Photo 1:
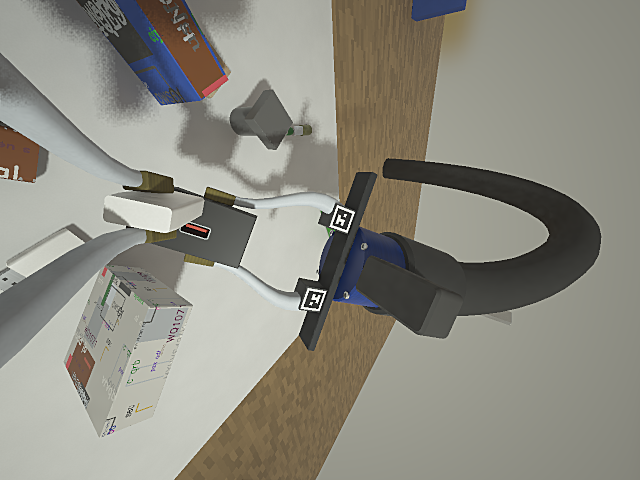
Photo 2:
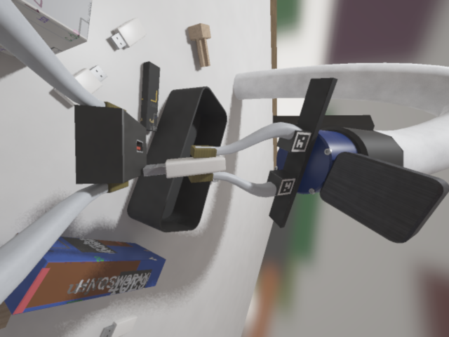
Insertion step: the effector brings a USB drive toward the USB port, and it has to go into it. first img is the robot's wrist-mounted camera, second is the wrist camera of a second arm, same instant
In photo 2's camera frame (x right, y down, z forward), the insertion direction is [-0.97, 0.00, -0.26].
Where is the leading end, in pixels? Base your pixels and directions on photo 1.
(189, 199)
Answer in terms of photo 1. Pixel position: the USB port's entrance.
(195, 230)
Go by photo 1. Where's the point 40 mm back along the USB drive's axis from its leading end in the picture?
(149, 211)
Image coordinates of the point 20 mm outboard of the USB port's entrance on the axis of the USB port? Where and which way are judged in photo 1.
(182, 235)
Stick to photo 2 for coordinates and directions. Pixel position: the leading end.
(145, 170)
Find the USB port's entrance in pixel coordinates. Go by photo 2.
(139, 146)
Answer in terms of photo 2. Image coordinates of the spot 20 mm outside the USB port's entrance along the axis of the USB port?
(178, 147)
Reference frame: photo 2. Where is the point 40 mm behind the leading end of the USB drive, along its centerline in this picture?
(212, 163)
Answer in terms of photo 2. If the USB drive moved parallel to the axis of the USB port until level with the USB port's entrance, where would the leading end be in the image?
(142, 170)
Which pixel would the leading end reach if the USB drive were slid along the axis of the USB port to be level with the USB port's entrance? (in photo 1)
(190, 199)
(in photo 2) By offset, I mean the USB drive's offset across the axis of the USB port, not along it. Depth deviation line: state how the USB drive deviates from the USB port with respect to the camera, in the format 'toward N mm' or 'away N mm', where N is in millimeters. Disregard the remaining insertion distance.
away 6.7 mm
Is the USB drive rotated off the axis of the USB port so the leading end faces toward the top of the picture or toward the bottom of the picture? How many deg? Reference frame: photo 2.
down, 6°
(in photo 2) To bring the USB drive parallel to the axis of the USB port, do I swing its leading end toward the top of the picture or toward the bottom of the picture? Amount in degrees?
up, 6°
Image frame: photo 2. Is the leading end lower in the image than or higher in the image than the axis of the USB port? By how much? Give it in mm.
lower, 13.6 mm
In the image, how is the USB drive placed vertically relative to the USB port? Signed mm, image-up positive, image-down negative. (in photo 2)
-13.6 mm
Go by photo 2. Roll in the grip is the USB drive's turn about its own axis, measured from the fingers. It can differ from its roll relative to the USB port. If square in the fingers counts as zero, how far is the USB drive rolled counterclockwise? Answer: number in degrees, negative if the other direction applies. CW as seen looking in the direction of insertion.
-14
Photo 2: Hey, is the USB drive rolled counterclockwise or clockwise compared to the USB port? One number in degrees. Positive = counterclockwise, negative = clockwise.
+7
